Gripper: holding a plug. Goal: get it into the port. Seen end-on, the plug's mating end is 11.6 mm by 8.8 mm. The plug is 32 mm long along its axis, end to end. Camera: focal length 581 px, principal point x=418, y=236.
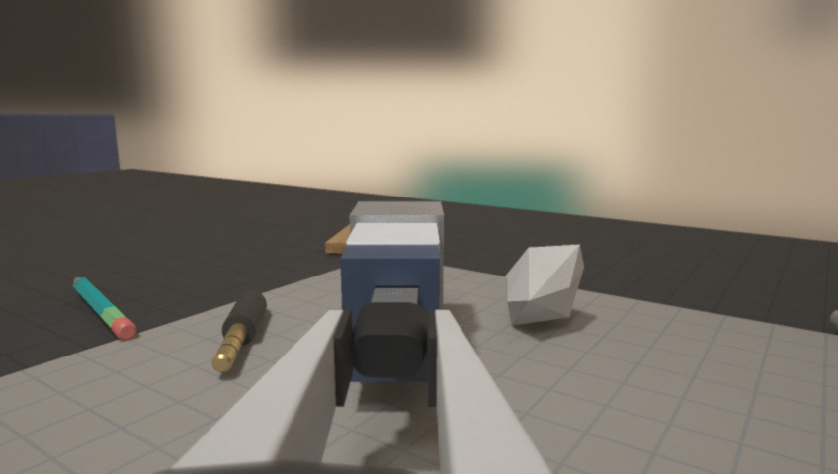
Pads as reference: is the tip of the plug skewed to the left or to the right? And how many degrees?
Right, 2 degrees
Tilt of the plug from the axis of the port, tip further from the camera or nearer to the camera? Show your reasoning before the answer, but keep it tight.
If it were straight, the plug would be seen about 19° from end-on
It's seen about 23° from end-on
Its tail end leans 23 - 19 = 4° further from the camera, so its tip points nearer to the camera
=> Nearer
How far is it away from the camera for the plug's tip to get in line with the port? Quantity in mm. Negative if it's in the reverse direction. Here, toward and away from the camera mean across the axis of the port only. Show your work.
Tip at x=396, y=299, port at x=397, y=298
Gap along the axis ≈ 0.6 mm
Pushed straight in, it lands at x=396, y=298
Its miss has a component of 0.3 px further from the camera
Scale that way ≈ 3.5 px/mm
Offset = 0.3 / 3.5 = 0.1 mm
=> -0.1
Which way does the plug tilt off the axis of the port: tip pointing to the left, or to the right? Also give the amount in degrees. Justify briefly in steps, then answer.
Tip at x=396, y=299
30 mm back along its center line: x=387, y=351
If it were straight, that would be at x=391, y=342
The difference has a component of 2.7 px to the left
At about 4.52 px/mm, that's 2.7 / 4.52 = 0.6 mm
Its tail end leans asin(0.6 / 30) = 1° that way, so its tip points to the right
=> Right, 1 degree
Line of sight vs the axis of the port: 18 degrees
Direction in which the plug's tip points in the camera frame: [0.03, -0.29, 0.96]
